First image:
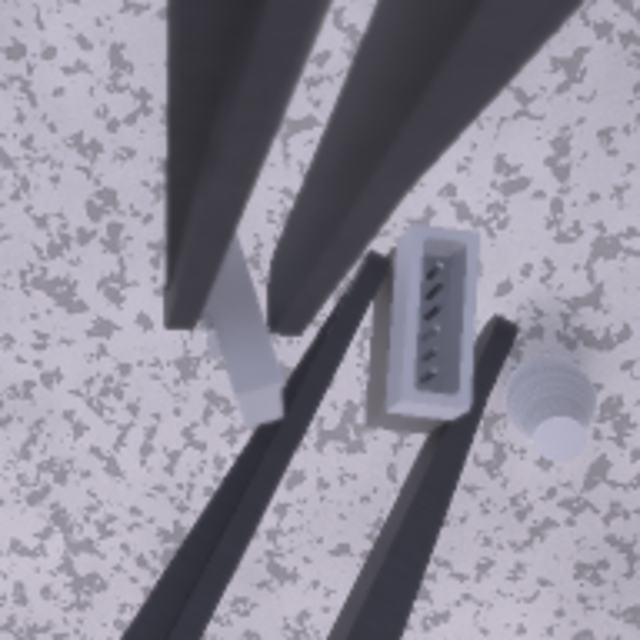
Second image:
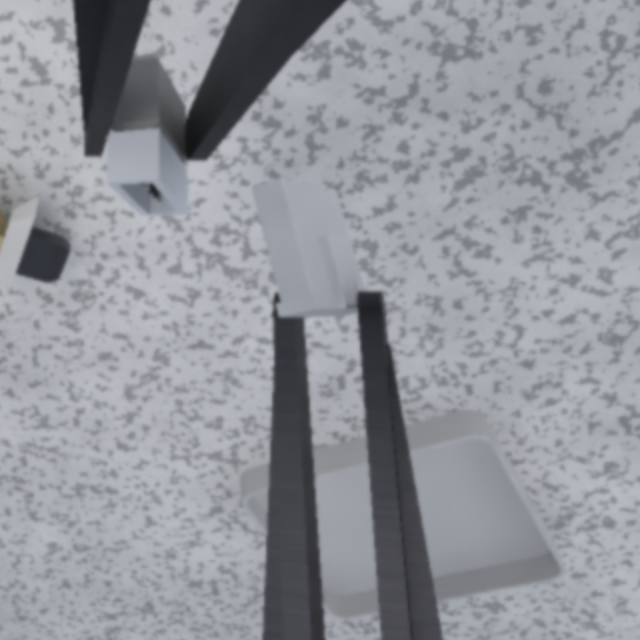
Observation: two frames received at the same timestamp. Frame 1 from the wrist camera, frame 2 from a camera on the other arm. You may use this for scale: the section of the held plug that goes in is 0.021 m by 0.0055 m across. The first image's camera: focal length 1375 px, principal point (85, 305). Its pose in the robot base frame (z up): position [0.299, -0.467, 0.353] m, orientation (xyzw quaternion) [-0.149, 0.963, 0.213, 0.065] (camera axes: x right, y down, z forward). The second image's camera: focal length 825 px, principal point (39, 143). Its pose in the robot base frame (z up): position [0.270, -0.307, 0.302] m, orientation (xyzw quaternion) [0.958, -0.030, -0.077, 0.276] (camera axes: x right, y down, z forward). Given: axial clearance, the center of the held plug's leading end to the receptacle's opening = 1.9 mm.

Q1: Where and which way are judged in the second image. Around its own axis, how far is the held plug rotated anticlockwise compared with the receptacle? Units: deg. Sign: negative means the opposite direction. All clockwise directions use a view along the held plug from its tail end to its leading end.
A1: 22
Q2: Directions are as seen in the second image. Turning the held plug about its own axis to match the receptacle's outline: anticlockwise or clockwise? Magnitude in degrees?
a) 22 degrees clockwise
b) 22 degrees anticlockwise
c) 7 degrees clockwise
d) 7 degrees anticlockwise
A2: a
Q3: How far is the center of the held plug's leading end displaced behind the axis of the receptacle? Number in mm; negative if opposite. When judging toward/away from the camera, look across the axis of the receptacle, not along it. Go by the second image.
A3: -12.5
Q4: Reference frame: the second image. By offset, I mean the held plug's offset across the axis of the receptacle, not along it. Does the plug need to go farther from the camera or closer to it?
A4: Farther from the camera, by 12.5 mm.
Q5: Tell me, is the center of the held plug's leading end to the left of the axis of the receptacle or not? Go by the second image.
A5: no
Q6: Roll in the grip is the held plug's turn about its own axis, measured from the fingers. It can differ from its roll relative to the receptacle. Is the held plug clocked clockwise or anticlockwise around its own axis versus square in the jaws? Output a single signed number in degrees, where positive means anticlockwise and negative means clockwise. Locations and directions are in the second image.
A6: 17
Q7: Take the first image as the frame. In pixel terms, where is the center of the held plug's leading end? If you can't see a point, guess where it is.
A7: (241, 349)
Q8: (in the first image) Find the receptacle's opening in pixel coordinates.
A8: (441, 315)
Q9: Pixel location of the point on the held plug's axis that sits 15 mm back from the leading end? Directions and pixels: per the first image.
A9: (234, 315)
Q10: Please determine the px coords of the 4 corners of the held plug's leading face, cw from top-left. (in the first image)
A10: (199, 283), (238, 272), (285, 417), (244, 429)
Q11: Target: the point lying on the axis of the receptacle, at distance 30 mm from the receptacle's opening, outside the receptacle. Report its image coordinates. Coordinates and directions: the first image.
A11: (511, 254)
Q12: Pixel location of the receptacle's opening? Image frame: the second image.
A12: (149, 199)
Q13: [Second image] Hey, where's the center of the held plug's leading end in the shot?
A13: (295, 188)
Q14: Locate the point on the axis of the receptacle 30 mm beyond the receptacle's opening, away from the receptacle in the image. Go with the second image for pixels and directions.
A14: (150, 365)
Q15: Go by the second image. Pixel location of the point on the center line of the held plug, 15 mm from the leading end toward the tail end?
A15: (319, 277)
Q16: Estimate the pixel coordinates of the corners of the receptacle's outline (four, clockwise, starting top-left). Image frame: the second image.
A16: (118, 184), (152, 182), (178, 212), (147, 214)
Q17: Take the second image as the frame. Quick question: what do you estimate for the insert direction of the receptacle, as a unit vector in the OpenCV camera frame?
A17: [0.04, -0.95, 0.32]
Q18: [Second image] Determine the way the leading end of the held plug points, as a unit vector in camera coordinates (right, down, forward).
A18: [-0.15, -0.93, 0.33]
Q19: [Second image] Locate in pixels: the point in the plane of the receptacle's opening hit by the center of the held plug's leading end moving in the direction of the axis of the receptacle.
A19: (294, 177)
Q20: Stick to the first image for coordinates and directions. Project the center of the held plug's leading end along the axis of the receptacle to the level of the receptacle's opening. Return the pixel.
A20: (239, 352)
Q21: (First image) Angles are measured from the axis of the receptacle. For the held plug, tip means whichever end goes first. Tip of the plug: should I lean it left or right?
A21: Left.
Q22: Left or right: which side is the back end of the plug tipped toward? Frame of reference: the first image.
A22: Left
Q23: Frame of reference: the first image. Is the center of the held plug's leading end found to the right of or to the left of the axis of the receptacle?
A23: left
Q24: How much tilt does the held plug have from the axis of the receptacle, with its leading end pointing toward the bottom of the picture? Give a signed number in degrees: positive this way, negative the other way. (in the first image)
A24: 4
